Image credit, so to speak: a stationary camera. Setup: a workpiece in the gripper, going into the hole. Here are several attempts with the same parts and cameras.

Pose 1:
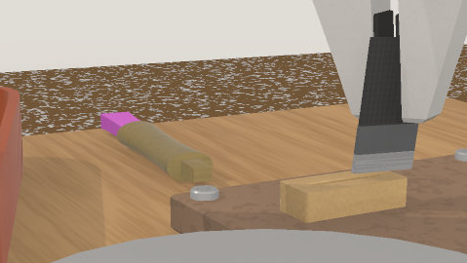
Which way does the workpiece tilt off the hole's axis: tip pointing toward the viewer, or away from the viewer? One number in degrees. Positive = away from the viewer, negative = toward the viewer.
0
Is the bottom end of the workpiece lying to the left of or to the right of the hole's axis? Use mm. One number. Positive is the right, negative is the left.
+7.7
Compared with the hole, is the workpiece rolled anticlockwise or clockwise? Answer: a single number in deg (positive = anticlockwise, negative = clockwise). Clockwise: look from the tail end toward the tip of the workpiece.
+3
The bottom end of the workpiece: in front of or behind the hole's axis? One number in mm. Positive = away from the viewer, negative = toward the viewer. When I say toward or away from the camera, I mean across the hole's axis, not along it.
+5.8
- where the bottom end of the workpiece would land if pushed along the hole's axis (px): (381, 173)

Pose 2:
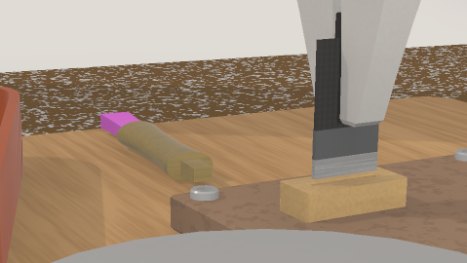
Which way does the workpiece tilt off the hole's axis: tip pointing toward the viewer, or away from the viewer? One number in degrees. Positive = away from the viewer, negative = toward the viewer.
0
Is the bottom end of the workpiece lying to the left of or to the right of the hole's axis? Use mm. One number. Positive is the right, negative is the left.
0.0
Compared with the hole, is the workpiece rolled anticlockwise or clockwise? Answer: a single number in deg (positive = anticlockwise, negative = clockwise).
0
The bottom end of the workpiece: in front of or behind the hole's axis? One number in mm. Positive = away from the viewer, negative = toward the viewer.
0.0
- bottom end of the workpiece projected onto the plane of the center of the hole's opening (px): (344, 179)
